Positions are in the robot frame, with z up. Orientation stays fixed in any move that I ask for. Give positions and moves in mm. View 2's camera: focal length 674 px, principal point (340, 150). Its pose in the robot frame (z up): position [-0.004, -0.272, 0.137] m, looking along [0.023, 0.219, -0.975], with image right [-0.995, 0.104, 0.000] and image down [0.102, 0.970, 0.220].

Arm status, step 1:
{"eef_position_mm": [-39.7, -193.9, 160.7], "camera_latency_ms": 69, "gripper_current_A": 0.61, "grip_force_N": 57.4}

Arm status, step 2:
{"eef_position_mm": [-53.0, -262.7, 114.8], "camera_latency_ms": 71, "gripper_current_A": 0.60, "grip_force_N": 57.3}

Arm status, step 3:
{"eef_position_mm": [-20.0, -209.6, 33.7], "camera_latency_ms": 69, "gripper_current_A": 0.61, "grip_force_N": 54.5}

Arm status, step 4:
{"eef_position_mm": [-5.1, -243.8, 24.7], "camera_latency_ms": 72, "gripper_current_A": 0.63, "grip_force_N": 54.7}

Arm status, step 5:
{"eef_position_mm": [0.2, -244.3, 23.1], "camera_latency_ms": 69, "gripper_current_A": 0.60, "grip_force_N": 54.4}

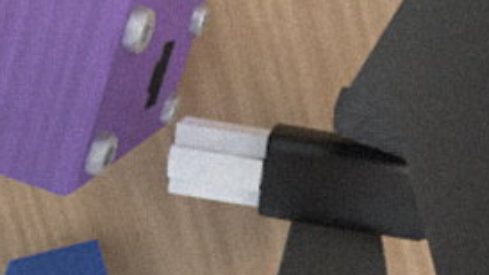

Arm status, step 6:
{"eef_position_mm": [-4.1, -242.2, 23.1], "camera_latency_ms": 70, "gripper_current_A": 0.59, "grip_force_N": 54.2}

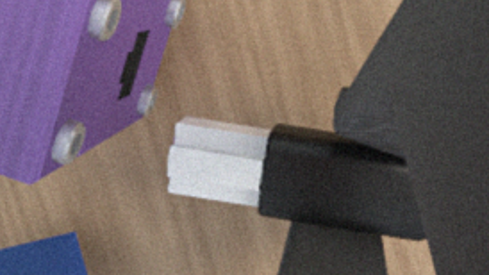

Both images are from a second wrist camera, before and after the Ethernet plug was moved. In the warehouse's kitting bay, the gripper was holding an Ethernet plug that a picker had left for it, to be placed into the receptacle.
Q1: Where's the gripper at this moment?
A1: [-4.1, -242.2, 23.1]
